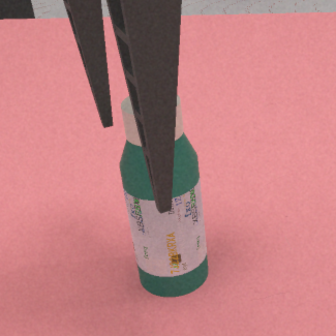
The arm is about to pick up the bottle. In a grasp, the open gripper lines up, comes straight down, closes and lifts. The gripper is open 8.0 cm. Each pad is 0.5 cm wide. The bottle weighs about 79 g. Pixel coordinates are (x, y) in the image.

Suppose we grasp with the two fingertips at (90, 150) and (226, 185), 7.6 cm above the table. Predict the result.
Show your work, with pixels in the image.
Way in: clear.
The fingers overlap it by 3.0 cm from their tips.
Width at the pads: 3.6 cm
Once gripped, the pads press on it about 25° from head-on.
Weight: about 79 g
Center of mass: (164, 204), 0.8 cm horizontally from the middle of where it's gripped
The pads can hold that.
Answer: It's held firmly, and lifts cleanly.
